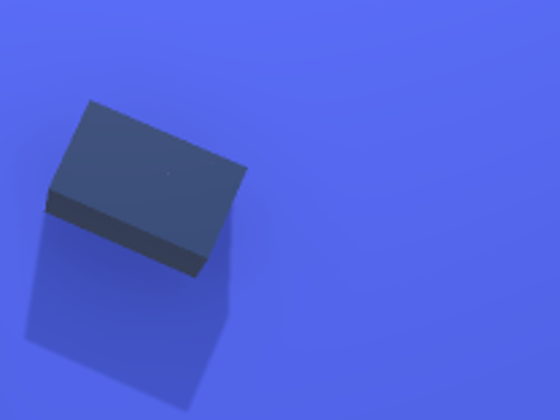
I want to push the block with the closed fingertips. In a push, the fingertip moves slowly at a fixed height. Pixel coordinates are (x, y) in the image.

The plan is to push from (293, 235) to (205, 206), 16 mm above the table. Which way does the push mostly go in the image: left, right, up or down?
left

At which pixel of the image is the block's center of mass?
(143, 190)

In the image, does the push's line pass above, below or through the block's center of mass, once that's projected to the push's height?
Through it

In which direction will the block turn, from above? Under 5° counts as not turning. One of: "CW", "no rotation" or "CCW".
no rotation
